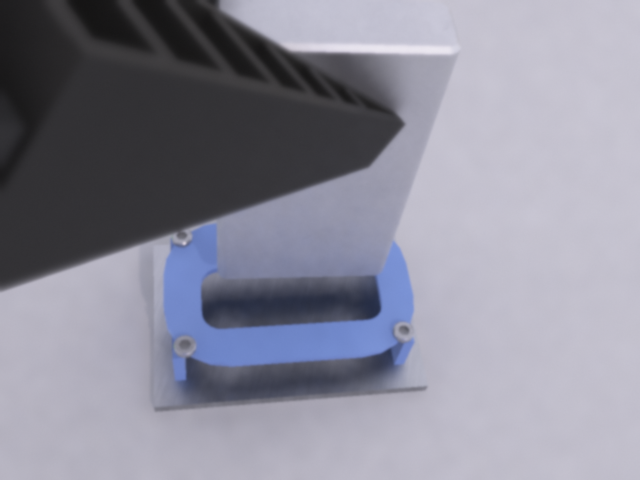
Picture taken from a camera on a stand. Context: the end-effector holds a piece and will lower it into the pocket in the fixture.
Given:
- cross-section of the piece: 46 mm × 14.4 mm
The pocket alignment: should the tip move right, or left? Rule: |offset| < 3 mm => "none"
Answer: none

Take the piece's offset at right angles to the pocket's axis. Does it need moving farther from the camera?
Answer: No.

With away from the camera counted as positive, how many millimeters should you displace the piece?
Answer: -7 mm

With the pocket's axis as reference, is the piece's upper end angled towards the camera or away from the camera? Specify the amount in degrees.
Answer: 1° towards

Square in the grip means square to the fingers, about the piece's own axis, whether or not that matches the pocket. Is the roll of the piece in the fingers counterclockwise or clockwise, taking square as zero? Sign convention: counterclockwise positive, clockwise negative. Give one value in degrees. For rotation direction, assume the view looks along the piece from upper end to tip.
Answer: -29

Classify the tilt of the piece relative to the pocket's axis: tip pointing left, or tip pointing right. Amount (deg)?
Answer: 0°

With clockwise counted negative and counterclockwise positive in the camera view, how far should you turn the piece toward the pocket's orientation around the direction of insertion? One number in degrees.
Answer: +2°

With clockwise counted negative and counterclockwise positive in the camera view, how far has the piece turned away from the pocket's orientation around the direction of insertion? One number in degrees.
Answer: -2°
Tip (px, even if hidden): [300, 256]
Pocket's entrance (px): [292, 293]
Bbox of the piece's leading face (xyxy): [220, 236, 380, 277]
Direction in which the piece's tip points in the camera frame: [-0.11, 0.55, 0.83]
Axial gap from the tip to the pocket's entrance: 9 mm
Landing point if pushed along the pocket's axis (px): [297, 273]
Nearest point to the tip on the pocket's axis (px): [294, 277]
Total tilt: 1°
